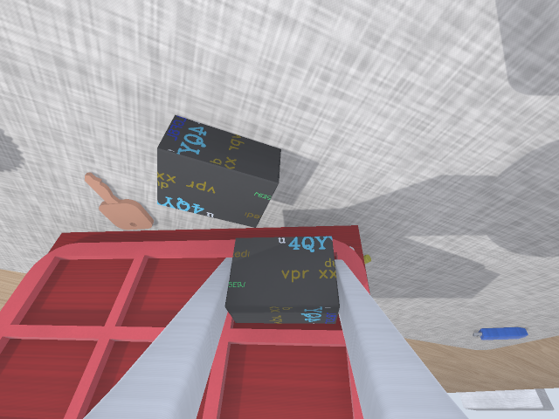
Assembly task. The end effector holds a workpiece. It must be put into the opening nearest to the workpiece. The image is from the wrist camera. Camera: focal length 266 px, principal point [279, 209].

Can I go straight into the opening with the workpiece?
Yes. It's lined up and straight, so slide it straight in.
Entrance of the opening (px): [287, 287]
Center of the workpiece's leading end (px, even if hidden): [285, 289]
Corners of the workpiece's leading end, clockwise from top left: [244, 261], [328, 259], [334, 322], [237, 322]
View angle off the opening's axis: 24°
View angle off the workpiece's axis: 23°
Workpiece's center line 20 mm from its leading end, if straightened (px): [281, 269]
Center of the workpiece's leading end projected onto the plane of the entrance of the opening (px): [285, 290]
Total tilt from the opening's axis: 1°
